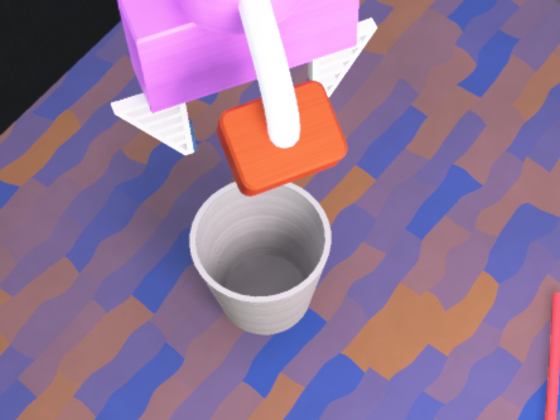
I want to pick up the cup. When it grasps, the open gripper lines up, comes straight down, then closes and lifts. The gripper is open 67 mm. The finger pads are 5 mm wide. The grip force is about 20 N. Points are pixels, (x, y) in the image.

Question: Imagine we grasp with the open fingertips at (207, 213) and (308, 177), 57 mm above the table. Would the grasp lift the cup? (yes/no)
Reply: no
